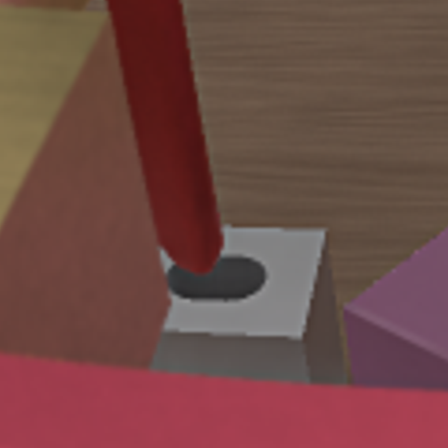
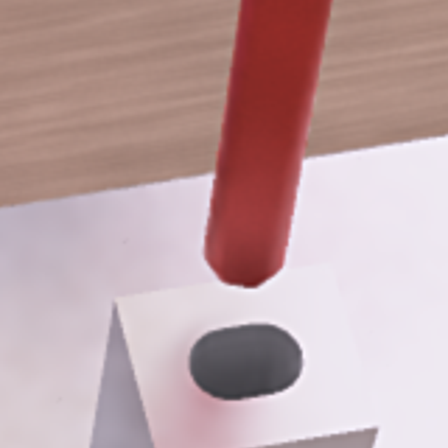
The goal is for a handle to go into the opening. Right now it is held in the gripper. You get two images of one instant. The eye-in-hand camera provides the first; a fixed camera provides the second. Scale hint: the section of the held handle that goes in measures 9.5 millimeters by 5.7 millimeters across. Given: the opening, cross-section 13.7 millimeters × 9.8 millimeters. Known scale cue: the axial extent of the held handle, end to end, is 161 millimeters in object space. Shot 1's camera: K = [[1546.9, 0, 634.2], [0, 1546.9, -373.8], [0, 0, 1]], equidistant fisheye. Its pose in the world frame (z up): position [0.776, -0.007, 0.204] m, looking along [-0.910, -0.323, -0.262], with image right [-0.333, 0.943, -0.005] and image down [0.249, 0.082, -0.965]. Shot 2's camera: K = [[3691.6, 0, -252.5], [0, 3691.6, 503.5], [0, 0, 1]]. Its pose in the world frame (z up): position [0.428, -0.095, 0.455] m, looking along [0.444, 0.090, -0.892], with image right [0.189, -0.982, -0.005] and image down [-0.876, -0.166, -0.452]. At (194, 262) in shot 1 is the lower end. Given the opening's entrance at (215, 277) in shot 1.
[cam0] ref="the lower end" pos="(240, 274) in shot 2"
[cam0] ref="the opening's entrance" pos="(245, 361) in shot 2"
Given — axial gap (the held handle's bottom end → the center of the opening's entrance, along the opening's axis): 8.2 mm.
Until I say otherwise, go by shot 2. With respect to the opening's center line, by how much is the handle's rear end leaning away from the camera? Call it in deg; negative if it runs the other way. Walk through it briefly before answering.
Lower end at (240, 274)
30 mm back along its center line: (266, 120)
If it were straight, that would be at (271, 136)
The difference has a component of 14.1 px farther from the camera
At about 7.65 px/mm, that's 14.1 / 7.65 = 1.8 mm
Its rear end leans asin(1.8 / 30) = 3° that way, so its lower end points closer to the camera
=> +3
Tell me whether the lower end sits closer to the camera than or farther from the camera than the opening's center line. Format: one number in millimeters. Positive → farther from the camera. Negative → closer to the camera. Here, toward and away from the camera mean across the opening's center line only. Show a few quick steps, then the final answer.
Shot 2: lower end at (240, 274), opening at (245, 361)
Shot 1: lower end at (194, 262), opening at (215, 277)
Let g be the gap along the axis, d the offset away from shot 2's camera, and s the offset to the right in shot 2
s ≈ -2.9 mm
In shot 2 it looks 9.7 mm out along the axis: 0.5 g + 0.87 d + 0.01 s = 9.7
In shot 1 it looks 2.3 mm out along the axis: 0.79 g - 0.45 d + 0.42 s = 2.3
Solving: g = 8.2 mm, d = 6.5 mm
=> +6.5
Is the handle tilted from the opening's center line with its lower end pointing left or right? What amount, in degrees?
Right, 2 degrees
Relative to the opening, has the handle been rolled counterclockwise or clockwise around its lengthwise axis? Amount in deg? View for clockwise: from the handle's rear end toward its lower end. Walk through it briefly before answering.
Across its lower end, its midline runs from (216, 270) to (264, 279)
Matched to the opening, that would run from (217, 278) to (264, 270)
So it's rolled about 24° clockwise
=> Clockwise, 24 degrees
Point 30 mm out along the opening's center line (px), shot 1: (183, 87)
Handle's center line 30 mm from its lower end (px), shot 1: (155, 69)
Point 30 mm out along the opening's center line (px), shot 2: (277, 229)
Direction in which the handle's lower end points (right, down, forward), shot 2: [0.02, 0.51, 0.86]
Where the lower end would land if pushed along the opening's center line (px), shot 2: (232, 309)
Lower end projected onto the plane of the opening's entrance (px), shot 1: (203, 311)
